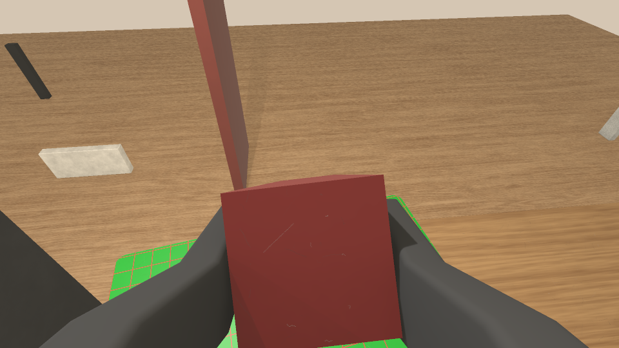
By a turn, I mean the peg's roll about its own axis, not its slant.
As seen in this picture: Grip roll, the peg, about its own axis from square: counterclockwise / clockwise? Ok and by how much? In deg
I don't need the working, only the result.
7 deg counterclockwise

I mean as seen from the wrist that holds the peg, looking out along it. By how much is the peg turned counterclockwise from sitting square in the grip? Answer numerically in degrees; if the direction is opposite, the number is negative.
7

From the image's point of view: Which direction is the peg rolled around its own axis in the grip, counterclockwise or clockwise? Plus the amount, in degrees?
7 deg counterclockwise

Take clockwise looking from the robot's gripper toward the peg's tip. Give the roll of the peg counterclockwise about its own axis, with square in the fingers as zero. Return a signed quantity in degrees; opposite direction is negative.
7
